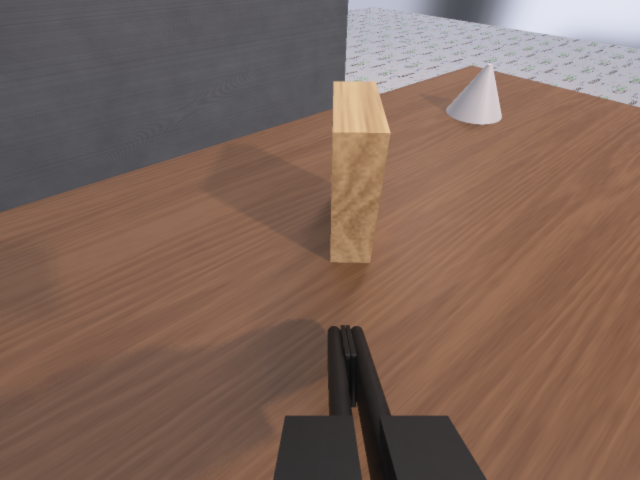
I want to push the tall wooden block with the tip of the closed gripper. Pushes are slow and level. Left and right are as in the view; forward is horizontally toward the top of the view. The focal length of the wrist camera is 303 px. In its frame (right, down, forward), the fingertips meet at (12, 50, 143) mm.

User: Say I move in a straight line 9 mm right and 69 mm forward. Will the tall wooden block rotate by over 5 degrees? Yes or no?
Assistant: No

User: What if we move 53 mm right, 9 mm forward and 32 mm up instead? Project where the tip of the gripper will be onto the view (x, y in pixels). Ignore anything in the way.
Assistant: (473, 289)

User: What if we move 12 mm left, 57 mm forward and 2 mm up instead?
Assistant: (319, 254)

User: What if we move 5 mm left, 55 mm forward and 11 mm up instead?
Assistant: (330, 246)

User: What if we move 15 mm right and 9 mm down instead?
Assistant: (375, 354)
